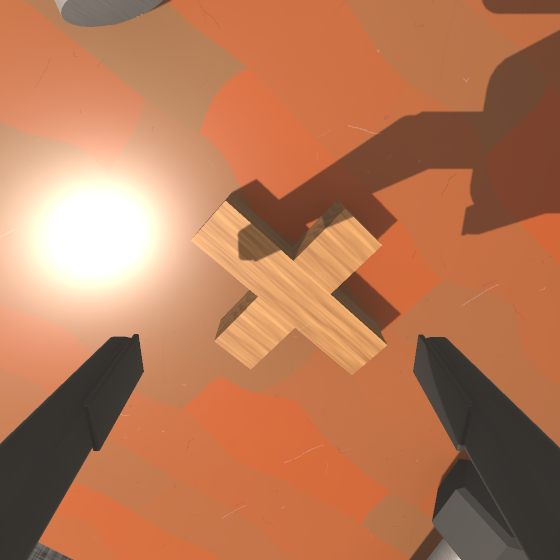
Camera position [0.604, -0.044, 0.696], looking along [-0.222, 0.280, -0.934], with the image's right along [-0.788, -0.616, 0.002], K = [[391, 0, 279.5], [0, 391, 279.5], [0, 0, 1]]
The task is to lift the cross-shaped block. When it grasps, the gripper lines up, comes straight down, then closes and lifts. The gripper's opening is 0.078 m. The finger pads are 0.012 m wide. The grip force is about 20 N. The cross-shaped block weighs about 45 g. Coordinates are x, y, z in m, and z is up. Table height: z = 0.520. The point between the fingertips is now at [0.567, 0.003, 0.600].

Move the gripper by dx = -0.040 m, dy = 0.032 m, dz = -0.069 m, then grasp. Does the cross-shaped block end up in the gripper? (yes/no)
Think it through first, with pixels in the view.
Open fingertips: [223, 365] and [380, 365]
Their height above the table: 0.011 m
Way in: clear.
The fingers overlap it by 0.011 m from their tips.
They only catch its edge, so the first finger pushes it aside.
Answer: no

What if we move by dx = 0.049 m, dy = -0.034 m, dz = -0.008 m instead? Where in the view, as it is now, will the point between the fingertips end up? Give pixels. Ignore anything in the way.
[207, 137]

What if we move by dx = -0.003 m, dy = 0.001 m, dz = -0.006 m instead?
[283, 350]

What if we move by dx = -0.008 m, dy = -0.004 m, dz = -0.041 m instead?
[301, 298]

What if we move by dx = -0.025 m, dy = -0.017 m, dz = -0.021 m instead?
[367, 323]

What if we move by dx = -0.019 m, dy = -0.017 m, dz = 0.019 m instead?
[385, 389]

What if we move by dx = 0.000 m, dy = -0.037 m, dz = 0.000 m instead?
[365, 256]

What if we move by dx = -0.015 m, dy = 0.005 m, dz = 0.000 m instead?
[306, 391]
